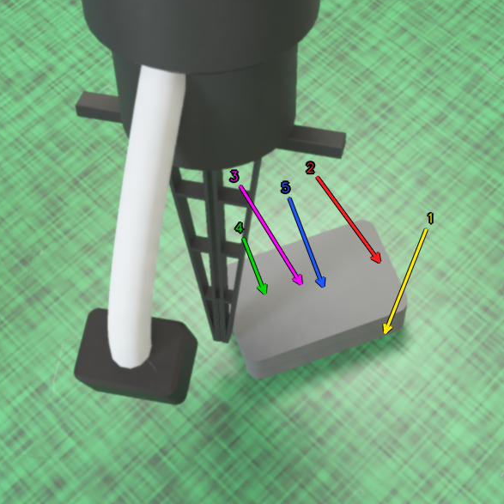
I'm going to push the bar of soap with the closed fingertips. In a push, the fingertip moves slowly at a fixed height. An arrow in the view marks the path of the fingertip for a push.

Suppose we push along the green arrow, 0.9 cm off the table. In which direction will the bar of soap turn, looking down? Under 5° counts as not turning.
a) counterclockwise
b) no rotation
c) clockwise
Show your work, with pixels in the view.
The push goes from (243, 238) to (264, 292).
In the view, it goes mostly down.
The center of mass is at (311, 298).
The push's line passes left of the center of mass.
Pushing down, left of the center of mass, turns it counterclockwise.
Answer: a
